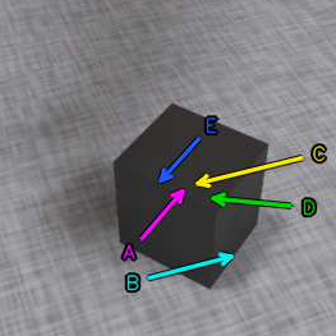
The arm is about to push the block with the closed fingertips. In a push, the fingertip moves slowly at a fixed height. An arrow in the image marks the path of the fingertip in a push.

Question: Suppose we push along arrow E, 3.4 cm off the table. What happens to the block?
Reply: It slides, and turns counterclockwise by about 35° (seen from above).
